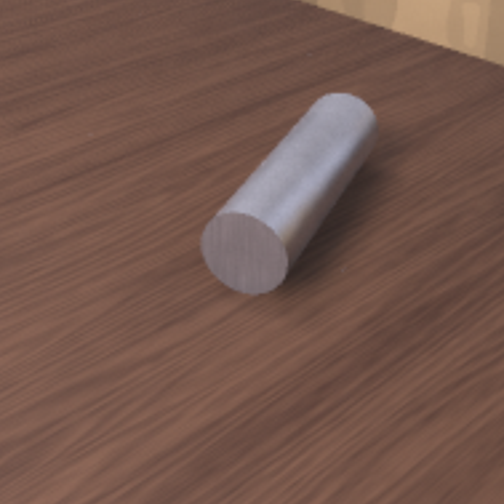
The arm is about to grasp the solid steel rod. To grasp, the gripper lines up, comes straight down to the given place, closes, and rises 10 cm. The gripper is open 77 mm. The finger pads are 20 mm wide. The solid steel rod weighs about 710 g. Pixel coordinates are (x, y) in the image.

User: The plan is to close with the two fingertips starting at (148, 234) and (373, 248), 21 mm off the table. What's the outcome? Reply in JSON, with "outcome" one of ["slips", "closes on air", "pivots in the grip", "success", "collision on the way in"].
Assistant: {"outcome": "slips"}
